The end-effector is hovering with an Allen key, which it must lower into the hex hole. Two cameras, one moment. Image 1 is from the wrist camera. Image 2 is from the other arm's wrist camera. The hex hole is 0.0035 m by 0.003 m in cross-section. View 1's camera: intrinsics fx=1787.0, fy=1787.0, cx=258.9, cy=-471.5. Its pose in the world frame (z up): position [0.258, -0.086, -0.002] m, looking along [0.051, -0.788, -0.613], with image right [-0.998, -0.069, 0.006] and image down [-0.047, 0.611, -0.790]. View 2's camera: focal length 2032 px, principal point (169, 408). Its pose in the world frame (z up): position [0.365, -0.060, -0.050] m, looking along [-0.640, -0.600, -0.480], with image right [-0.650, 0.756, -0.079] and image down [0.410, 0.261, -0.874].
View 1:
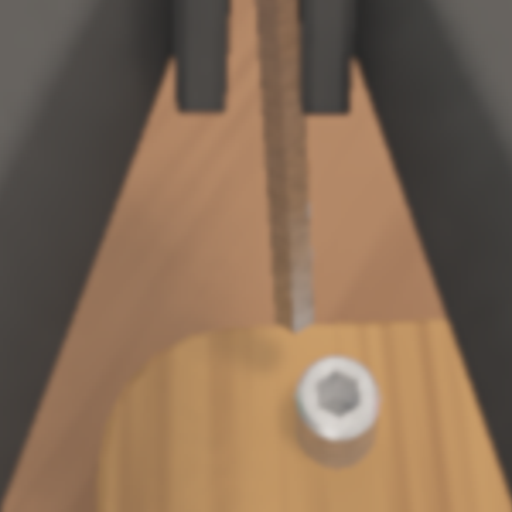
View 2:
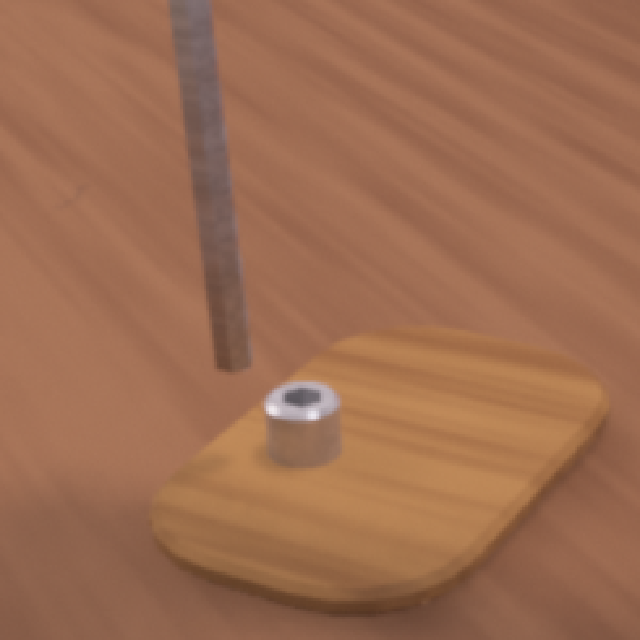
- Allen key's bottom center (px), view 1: (294, 314)
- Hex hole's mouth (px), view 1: (338, 393)
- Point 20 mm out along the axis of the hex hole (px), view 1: (348, 237)
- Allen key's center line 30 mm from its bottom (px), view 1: (280, 47)
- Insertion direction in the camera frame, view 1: [-0.01, 0.79, 0.61]
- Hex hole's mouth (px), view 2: (301, 397)
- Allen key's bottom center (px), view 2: (234, 365)
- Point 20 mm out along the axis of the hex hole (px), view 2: (288, 159)
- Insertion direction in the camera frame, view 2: [0.08, 0.87, 0.48]
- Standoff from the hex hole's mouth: 3.3 mm
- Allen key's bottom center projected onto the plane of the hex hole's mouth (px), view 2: (237, 402)
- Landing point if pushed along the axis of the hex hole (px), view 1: (293, 337)

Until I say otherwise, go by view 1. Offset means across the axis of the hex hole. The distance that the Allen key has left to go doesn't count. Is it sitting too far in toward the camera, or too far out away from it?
Too far out away from it

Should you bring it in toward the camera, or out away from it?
In toward the camera

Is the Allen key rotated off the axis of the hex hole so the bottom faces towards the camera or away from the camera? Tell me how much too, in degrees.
Towards, 1 degree

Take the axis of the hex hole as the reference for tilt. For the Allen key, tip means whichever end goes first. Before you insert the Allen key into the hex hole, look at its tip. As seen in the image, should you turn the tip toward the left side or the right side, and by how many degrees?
The left side, 3 degrees

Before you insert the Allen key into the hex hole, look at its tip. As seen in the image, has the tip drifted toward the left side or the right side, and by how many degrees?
The right side, 3 degrees
